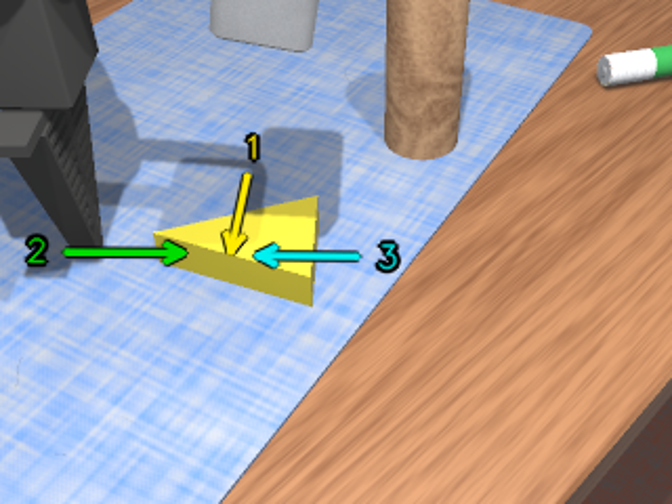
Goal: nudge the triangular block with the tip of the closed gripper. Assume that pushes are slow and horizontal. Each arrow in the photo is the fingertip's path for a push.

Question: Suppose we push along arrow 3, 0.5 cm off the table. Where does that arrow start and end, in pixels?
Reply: From (357, 256) to (258, 255)

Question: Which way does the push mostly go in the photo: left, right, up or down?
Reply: left

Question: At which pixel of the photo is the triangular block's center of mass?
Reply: (262, 249)

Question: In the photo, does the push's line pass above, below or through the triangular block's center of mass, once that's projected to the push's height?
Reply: Through it

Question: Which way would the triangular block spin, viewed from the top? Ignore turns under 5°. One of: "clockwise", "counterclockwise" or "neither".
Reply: neither
